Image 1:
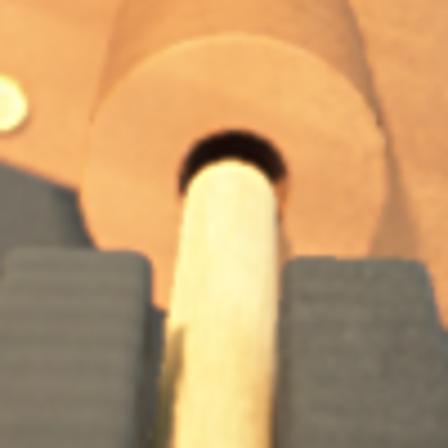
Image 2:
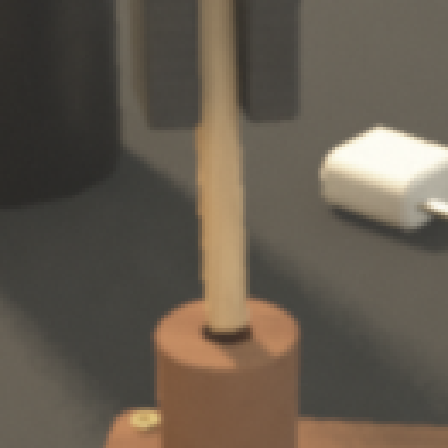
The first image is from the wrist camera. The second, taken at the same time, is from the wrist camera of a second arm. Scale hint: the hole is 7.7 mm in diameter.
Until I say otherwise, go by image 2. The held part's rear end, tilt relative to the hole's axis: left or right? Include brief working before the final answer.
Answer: Tip at (227, 324)
30 mm back along its center line: (218, 137)
If it were straight, that would be at (224, 142)
The difference has a component of 6.3 px left
At about 7.06 px/mm, that's 6.3 / 7.06 = 0.9 mm
Its rear end leans asin(0.9 / 30) = 2° that way, so its tip points right
Final answer: Left
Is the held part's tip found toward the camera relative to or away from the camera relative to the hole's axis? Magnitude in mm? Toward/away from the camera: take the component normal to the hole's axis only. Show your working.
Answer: Image 2: tip at (227, 324), hole at (227, 331)
Image 1: tip at (230, 204), hole at (234, 184)
Let g be the gap along the axis, d the offset away from image 2's camera, and s the offset to the right in image 2
s ≈ 0.0 mm
In image 2 it looks 1.0 mm out along the axis: 0.86 g + 0.51 d = 1.0
In image 1 it looks 1.3 mm out along the axis: 0.35 g - 0.91 d + 0.19 s = 1.3
Solving: g = 1.6 mm, d = -0.8 mm
Final answer: Toward, 0.8 mm
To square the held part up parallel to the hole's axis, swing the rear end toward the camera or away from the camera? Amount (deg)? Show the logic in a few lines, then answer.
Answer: Tip at (227, 324)
30 mm back along its center line: (218, 137)
If it were straight, that would be at (224, 142)
The difference has a component of 5.1 px away from the camera
At about 2.82 px/mm, that's 5.1 / 2.82 = 1.8 mm
Its rear end leans asin(1.8 / 30) = 3° that way, so its tip points toward the camera
Final answer: Toward, 3°
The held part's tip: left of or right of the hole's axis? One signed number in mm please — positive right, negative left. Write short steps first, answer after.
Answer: Tip at (227, 324), hole at (227, 331)
Gap along the axis ≈ 1.7 mm
Pushed straight in, it lands at (227, 334)
Its miss has a component of 0.3 px left
Scale that way ≈ 6.67 px/mm
Offset = 0.3 / 6.67 = 0.0 mm
Final answer: 0.0
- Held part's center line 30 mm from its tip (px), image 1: (218, 375)
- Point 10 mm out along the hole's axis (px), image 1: (233, 240)
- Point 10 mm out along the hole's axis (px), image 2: (226, 273)
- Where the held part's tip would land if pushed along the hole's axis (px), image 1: (231, 195)
